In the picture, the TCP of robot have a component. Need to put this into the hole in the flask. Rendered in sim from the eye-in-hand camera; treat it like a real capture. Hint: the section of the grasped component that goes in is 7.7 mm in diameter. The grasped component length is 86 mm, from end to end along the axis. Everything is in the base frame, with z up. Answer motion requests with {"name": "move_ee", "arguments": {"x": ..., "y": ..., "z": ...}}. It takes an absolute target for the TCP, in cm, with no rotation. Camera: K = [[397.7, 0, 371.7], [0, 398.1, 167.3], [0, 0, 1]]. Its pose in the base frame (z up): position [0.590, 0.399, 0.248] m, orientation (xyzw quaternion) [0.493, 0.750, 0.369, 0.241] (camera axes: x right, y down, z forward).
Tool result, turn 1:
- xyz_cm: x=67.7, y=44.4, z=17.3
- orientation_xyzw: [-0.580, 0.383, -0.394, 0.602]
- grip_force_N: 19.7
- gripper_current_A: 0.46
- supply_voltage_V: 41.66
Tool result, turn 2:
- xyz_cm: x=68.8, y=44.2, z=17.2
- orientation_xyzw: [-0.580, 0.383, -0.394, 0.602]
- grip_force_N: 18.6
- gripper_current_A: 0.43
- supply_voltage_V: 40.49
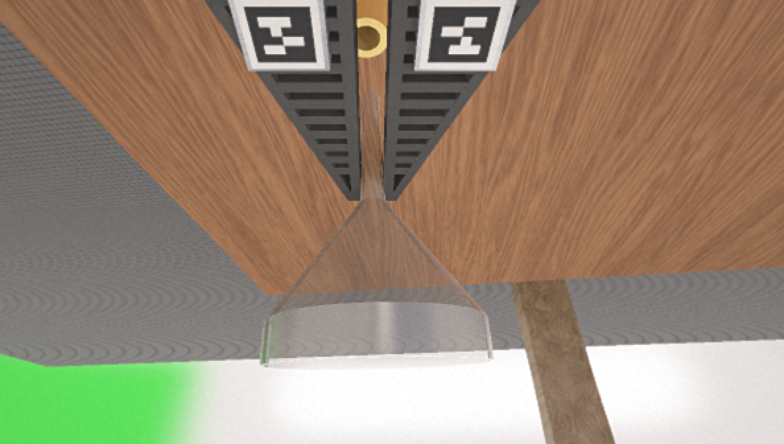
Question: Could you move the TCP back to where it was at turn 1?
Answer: {"name": "move_ee", "arguments": {"x": 67.7, "y": 44.4, "z": 17.3}}
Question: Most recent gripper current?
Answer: 0.43 A
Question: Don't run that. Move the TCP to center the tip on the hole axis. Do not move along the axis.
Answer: {"name": "move_ee", "arguments": {"x": 68.8, "y": 44.0, "z": 17.2}}
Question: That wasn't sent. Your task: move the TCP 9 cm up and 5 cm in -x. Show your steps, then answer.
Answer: Now at x=68.8, y=44.2, z=17.2
Move by x=-5.0, y=0.0, z=9.0
x: 68.8 - 5.0 = 63.8
y: 44.2 + 0.0 = 44.2
z: 17.2 + 9.0 = 26.2
So: {"name": "move_ee", "arguments": {"x": 63.8, "y": 44.2, "z": 26.2}}
